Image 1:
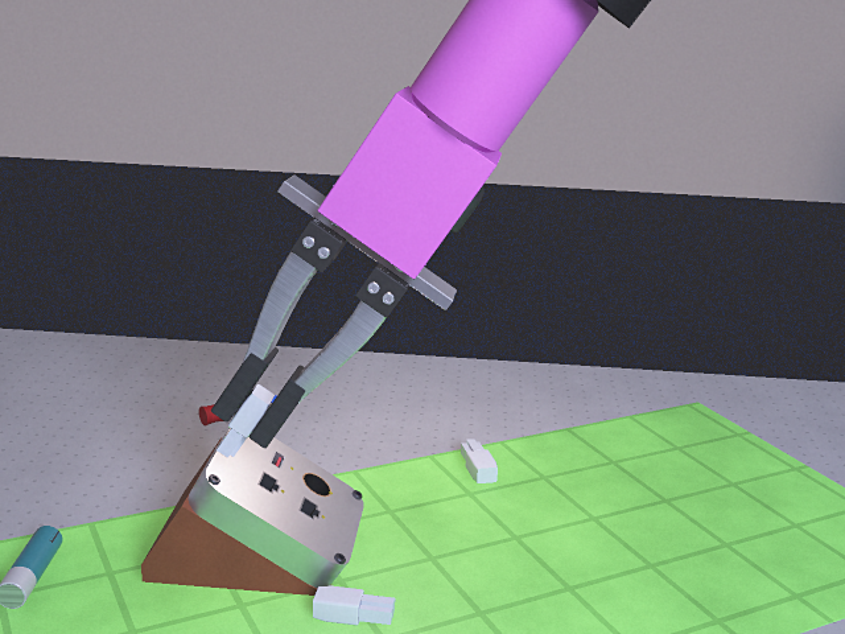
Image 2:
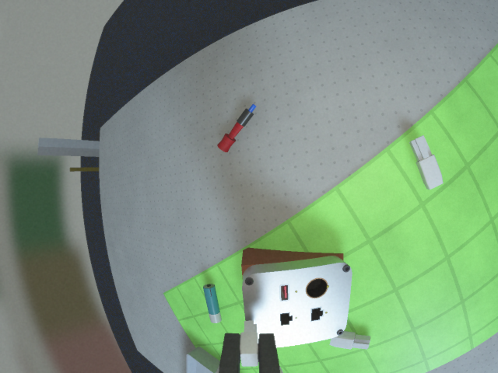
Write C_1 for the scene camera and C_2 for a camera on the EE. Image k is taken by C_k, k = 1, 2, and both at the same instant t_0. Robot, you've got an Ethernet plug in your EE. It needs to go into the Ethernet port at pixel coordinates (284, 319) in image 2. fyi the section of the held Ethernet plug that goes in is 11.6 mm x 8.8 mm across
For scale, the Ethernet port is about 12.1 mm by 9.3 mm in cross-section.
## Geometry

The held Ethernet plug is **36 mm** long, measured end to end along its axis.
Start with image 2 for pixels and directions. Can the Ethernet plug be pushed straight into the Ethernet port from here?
Not yet. Move the Ethernet plug 26.8 mm right. Then slide it straight in.
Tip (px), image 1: (225, 449)
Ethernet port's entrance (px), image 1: (268, 482)
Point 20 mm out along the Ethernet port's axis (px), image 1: (289, 453)
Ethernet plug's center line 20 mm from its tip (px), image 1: (246, 419)
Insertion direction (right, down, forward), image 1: [-0.56, 0.76, 0.32]
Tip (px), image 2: (249, 326)
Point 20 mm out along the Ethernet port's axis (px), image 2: (289, 335)
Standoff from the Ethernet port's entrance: 3.7 mm
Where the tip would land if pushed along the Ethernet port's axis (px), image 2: (249, 323)
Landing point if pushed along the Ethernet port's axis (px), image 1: (221, 454)
